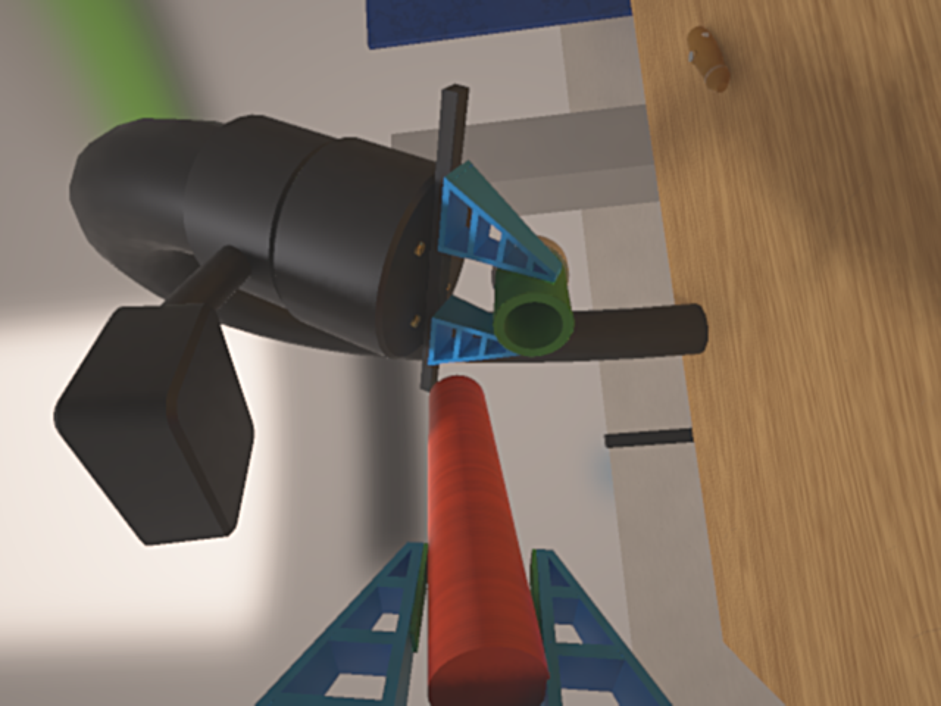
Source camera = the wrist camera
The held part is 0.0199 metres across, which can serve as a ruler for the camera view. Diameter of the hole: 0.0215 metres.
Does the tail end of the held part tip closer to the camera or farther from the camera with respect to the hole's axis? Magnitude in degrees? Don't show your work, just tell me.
closer, 18°
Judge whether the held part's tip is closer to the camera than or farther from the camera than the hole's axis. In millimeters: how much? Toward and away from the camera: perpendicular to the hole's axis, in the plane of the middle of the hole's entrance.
farther, 15.9 mm
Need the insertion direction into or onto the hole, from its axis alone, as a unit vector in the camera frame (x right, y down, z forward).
[0.06, -0.64, 0.76]
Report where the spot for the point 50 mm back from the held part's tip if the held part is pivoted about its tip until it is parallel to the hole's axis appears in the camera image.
(441, 532)
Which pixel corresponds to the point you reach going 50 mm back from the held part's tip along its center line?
(467, 492)
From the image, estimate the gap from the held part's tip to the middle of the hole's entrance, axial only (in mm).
23.1 mm
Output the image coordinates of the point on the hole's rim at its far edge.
(531, 349)
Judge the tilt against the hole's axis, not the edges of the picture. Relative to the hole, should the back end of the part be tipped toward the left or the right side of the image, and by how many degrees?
Toward the left side, 8 degrees
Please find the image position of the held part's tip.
(456, 400)
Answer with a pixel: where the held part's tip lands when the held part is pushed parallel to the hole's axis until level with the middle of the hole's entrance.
(461, 357)
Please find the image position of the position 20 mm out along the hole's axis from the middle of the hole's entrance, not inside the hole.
(535, 362)
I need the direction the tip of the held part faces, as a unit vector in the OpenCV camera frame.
[-0.08, -0.38, 0.92]
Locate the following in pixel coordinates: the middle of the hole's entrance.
(533, 326)
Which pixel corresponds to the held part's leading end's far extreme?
(458, 425)
